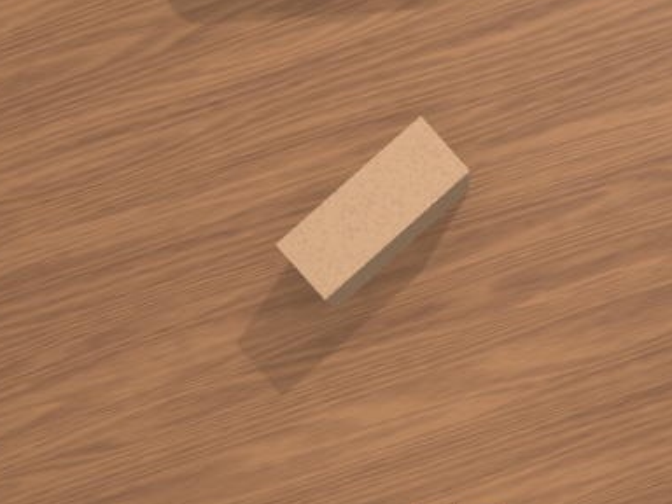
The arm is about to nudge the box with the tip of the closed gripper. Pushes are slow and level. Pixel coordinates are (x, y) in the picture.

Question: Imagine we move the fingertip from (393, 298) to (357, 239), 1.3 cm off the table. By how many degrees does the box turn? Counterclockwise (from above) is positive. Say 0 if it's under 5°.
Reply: -26

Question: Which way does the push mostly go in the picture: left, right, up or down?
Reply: up
